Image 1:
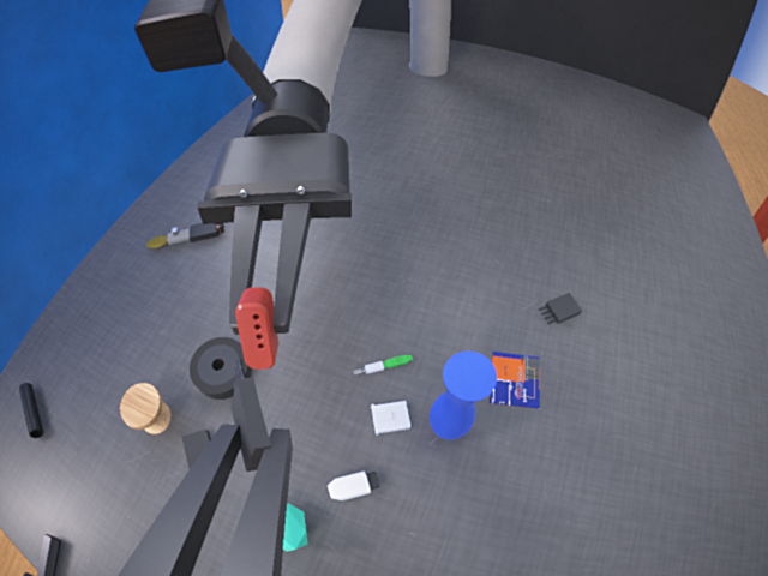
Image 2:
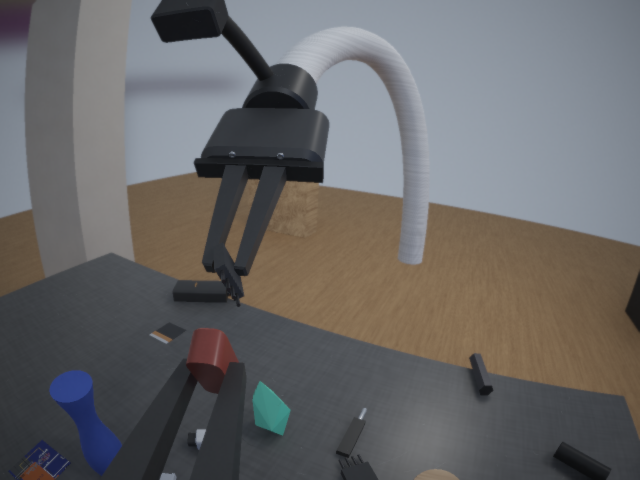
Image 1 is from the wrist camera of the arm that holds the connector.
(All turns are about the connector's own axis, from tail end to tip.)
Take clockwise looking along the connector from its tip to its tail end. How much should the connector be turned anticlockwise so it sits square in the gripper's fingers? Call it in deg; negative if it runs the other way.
-24
